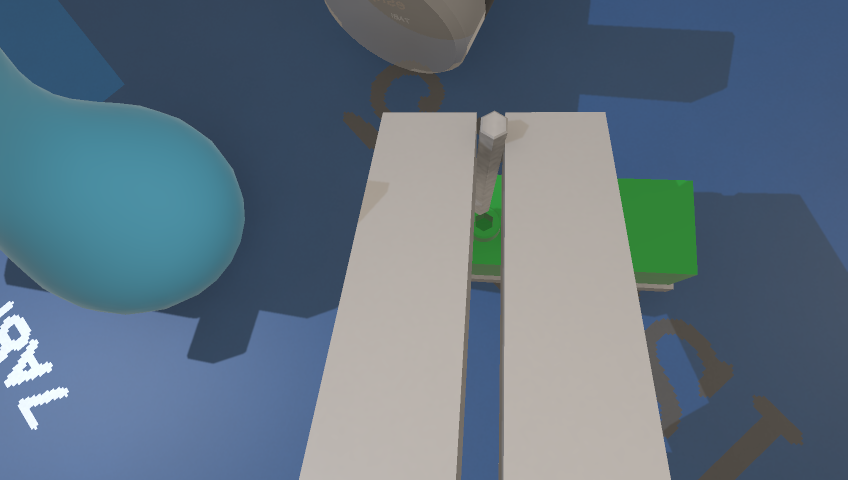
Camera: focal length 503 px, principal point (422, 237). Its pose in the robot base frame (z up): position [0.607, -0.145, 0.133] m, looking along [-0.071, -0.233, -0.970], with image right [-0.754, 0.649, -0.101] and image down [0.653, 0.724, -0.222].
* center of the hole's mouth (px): (483, 221)
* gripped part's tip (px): (480, 206)
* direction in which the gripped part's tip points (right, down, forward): [0.07, 0.20, 0.98]
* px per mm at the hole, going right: 4.6
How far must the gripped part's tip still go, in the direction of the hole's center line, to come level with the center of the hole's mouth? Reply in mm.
Unclear from nearly end-on: probably 2 to 14 mm. A look from the side would help.
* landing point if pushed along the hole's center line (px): (479, 218)
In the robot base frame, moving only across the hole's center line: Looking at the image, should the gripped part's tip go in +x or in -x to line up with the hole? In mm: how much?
0 mm
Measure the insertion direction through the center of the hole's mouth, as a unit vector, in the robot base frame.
[0.00, 0.00, -1.00]
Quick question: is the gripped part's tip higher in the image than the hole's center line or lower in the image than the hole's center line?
higher
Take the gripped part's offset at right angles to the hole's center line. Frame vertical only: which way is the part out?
Toward the top
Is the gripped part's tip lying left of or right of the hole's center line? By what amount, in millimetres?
left, 1 mm
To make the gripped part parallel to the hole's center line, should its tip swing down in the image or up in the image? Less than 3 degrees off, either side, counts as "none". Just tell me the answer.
none
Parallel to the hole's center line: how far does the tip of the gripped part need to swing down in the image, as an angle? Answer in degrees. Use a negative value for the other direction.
+1
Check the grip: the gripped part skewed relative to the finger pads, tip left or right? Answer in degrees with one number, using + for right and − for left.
-3
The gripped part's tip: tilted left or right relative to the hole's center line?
left
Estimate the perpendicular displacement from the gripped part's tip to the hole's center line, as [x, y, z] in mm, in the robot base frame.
[-0.1, 1.2, 0.0]
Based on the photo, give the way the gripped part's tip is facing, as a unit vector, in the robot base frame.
[0.01, -0.04, -1.00]
